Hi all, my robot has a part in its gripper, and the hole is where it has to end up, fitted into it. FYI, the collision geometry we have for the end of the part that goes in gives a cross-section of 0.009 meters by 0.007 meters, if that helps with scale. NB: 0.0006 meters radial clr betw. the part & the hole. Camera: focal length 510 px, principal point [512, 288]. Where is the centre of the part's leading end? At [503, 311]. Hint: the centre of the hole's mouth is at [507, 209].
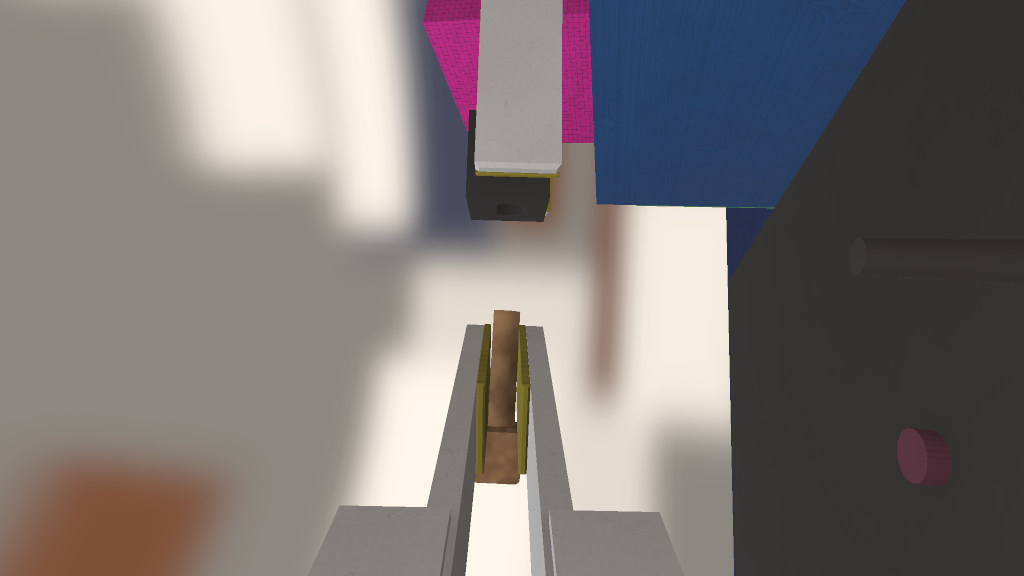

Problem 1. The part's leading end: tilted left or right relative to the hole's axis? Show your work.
Leading end at [503, 311]
30 mm back along its center line: [497, 424]
If it were straight, that would be at [500, 425]
The difference has a component of 3.1 px left
At about 3.82 px/mm, that's 3.1 / 3.82 = 0.8 mm
Its rear end leans asin(0.8 / 30) = 2° that way, so its leading end points right
Final answer: Right

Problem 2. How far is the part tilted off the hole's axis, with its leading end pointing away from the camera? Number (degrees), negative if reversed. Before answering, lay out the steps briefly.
If it were straight, the part would be seen about 84° from end-on
It's seen about 87° from end-on
Its rear end leans 87 - 84 = 3° farther from the camera, so its leading end points closer to the camera
Final answer: -3
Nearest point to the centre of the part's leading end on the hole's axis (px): [504, 311]
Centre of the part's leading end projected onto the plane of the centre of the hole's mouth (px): [506, 208]
